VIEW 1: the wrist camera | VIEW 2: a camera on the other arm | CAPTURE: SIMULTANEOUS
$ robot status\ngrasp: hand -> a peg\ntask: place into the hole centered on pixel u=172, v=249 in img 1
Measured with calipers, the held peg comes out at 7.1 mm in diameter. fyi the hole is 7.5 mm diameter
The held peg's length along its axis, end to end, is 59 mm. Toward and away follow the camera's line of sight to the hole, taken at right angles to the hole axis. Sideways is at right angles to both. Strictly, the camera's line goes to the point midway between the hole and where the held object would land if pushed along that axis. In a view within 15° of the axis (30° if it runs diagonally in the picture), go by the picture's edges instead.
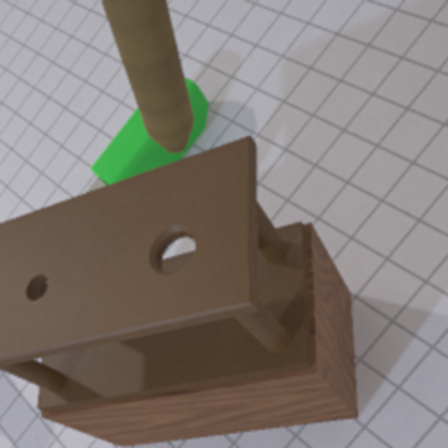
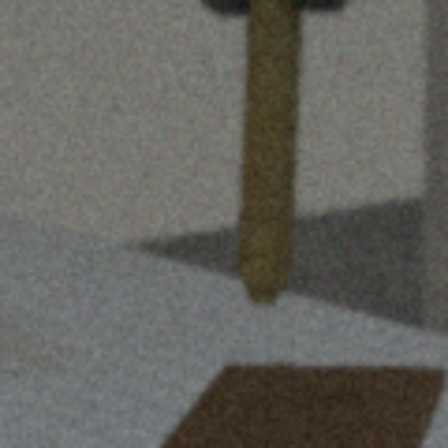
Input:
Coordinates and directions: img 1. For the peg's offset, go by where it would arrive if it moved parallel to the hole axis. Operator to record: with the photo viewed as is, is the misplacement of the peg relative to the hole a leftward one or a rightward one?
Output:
Rightward

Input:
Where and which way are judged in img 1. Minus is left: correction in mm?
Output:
-11.0 mm

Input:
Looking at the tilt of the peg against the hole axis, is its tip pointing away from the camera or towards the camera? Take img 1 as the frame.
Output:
Away

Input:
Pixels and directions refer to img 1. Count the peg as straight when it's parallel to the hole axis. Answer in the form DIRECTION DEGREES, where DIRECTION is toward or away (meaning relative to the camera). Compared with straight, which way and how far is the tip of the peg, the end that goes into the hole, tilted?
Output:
away 12

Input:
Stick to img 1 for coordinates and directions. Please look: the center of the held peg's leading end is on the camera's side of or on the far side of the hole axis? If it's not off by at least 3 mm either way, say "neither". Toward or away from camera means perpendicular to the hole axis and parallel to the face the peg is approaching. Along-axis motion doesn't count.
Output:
Far side

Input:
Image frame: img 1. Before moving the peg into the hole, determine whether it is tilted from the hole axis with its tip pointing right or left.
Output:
Left
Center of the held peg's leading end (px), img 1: (175, 143)
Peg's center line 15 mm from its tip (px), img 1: (150, 55)
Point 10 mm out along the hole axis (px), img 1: (137, 214)
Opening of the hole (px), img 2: (335, 392)
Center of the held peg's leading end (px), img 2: (263, 303)
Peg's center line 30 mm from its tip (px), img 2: (273, 62)
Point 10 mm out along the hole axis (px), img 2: (334, 314)
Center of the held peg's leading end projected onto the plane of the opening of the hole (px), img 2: (265, 378)
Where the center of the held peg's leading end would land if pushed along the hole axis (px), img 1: (207, 184)

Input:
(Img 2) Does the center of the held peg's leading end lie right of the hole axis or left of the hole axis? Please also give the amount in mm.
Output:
Left, 9.1 mm

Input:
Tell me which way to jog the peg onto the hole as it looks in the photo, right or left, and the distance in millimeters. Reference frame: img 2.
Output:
Right, 9.1 millimeters

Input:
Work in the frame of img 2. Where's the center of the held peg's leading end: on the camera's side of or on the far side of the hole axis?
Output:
Far side

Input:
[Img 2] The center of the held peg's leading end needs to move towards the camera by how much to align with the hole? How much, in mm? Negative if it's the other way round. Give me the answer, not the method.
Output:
7.8
